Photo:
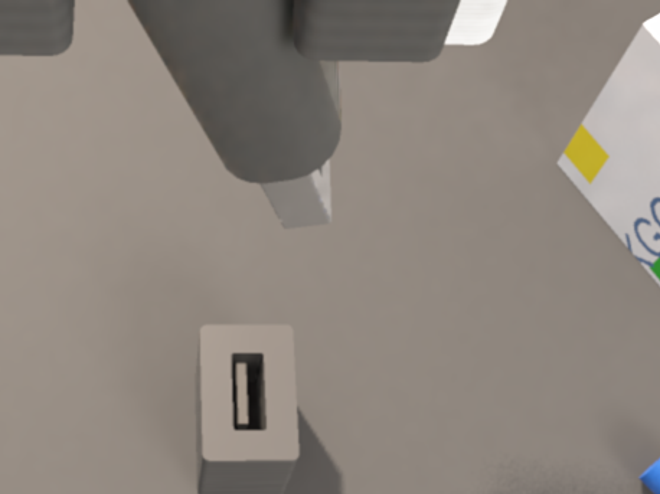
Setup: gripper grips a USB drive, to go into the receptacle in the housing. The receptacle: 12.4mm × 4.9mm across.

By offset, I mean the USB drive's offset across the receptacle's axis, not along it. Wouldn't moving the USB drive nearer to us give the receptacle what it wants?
No

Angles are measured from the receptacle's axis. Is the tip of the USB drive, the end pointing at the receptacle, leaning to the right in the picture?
Yes

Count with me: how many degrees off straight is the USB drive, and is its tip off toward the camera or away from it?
10.1 degrees, away from the camera.

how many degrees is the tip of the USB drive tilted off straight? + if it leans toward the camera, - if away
-10.1°

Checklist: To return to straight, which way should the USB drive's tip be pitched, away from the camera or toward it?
The tip should be pitched 10.1° toward the camera.
